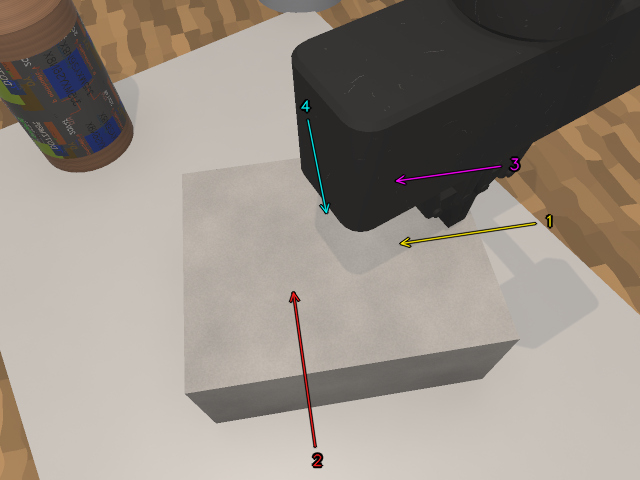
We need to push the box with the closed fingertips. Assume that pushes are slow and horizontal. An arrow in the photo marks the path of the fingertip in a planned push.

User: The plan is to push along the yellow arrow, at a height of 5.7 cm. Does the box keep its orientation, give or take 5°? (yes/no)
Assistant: yes
